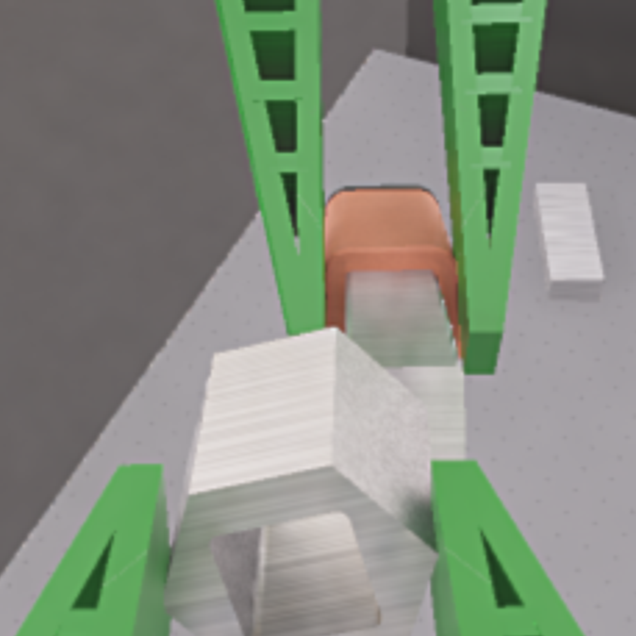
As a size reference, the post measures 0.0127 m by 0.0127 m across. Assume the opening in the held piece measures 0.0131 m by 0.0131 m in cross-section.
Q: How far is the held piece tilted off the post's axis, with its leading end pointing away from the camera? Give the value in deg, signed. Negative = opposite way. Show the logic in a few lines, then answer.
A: If it were straight, the held piece would be seen about 20° from end-on
It's seen about 34° from end-on
Its back end leans 34 - 20 = 14° away from the camera, so its leading end points towards the camera
Final answer: -14
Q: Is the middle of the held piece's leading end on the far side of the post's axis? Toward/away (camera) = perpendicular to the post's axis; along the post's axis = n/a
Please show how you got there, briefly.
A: Leading end at x=305, y=430, post at x=405, y=423
Gap along the axis ≈ 3.9 mm
Pushed straight on, it lands at x=306, y=417
Its miss has a component of 6.6 px towards the camera
Scale that way ≈ 8.8 px/mm
Offset = 6.6 / 8.8 = 0.7 mm
Final answer: No
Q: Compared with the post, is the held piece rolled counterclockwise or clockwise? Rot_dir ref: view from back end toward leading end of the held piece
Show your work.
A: Across its leading end, its midline runs from x=196, y=453 to x=419, y=406
Matched to the post, that would run from x=191, y=429 to x=422, y=430
So it's rolled about 14° counterclockwise
Final answer: Counterclockwise
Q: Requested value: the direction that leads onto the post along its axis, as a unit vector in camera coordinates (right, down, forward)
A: [0.10, -0.13, 0.99]
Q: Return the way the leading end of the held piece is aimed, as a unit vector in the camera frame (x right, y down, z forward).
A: [0.10, -0.36, 0.93]
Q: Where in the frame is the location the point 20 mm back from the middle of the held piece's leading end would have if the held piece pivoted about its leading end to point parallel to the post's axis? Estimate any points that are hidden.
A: x=300, y=506
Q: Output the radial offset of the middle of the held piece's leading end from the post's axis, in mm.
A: 10.8 mm
